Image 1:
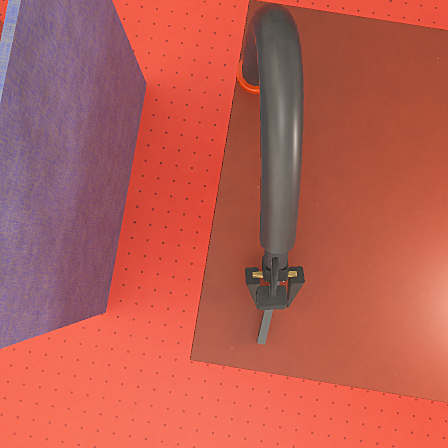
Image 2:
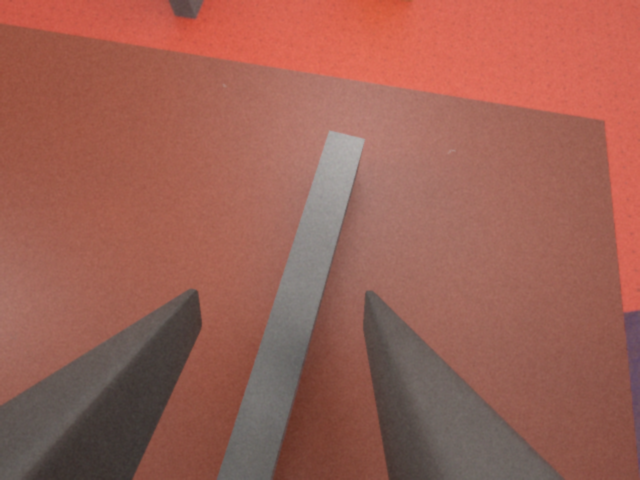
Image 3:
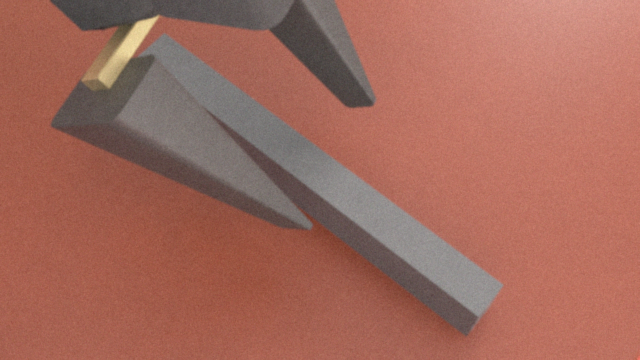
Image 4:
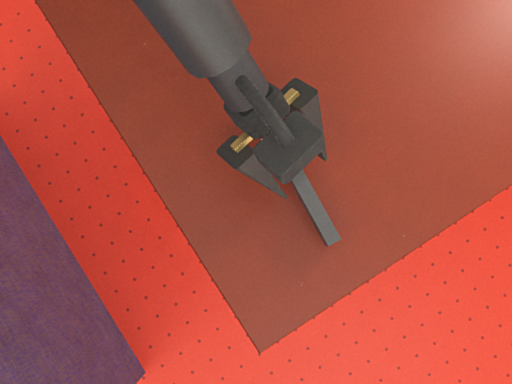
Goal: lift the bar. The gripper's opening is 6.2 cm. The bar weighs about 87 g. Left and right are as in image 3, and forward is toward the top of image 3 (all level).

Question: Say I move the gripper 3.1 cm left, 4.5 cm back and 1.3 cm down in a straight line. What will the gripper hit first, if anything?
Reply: The bar
